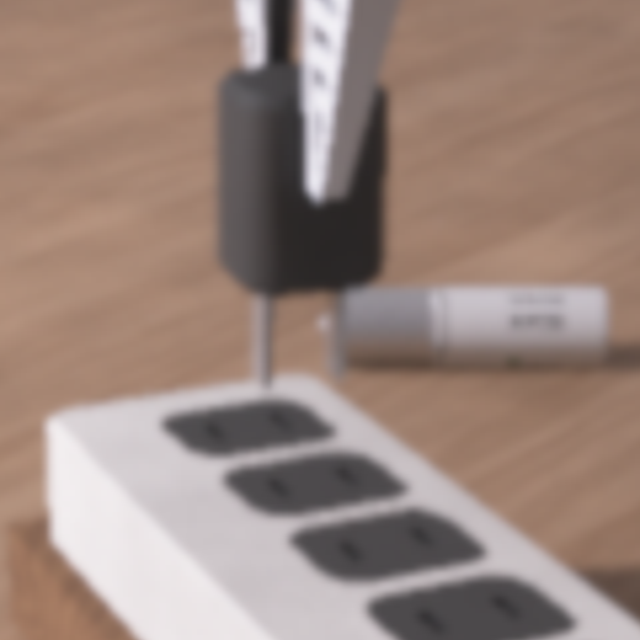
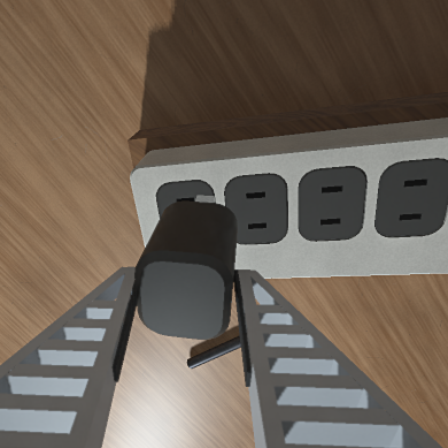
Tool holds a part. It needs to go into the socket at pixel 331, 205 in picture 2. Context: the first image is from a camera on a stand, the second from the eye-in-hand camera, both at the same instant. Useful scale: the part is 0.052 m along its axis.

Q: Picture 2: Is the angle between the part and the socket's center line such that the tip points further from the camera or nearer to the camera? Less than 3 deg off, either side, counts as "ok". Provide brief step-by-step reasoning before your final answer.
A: If it were straight, the part would be seen about 25° from end-on
It's seen about 25° from end-on
Its back end leans 25 - 25 = 0°
So: ok
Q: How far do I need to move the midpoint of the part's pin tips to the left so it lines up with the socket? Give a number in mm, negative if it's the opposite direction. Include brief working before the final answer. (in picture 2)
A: Tip at (205, 213), socket at (331, 205)
Gap along the axis ≈ 11.3 mm
Pushed straight in, it lands at (208, 201)
Its miss has a component of 121.6 px to the left
Scale that way ≈ 2.74 px/mm
Offset = 121.6 / 2.74 = 44.4 mm
So: -44.4
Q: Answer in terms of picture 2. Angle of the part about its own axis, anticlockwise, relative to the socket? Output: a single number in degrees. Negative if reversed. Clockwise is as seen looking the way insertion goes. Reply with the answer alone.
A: -8
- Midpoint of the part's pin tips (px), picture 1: (298, 379)
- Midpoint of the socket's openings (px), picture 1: (388, 544)
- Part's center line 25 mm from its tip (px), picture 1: (300, 239)
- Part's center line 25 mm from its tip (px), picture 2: (196, 247)
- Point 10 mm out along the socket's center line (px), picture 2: (336, 217)
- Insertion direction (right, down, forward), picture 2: [0.17, -0.50, 0.85]
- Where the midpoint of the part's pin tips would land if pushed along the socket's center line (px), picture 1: (297, 440)
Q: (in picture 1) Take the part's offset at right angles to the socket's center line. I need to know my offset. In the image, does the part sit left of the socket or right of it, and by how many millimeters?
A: Left of it, 15.4 mm
